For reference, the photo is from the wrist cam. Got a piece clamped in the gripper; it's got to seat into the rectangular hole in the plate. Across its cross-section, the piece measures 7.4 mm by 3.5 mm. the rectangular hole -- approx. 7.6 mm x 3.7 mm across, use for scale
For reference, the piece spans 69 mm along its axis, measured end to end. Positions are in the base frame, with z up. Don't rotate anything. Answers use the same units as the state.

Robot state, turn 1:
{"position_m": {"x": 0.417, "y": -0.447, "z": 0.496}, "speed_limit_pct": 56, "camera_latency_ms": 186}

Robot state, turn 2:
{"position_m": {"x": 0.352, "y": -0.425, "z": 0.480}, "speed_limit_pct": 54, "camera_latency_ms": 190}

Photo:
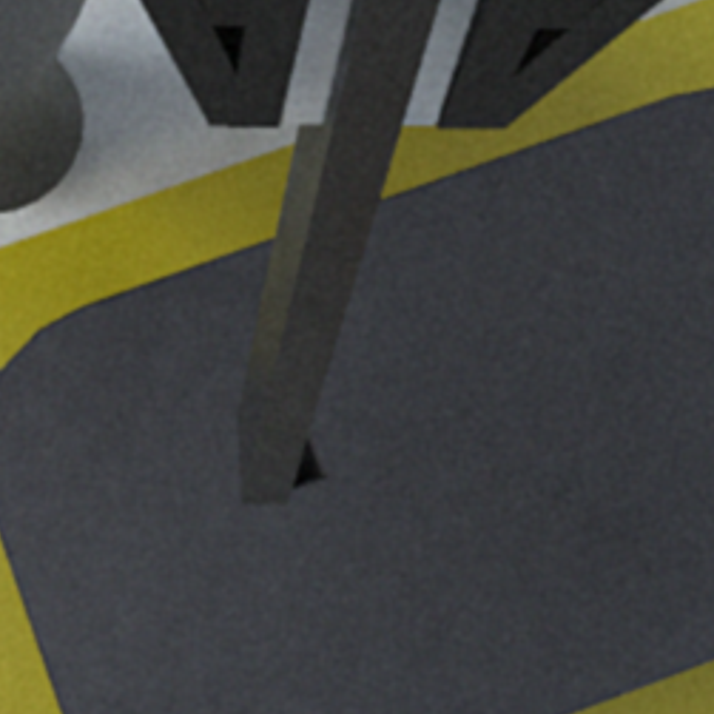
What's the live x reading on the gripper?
0.352 m

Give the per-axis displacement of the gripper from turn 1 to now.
{"x": -0.065, "y": 0.022, "z": -0.016}
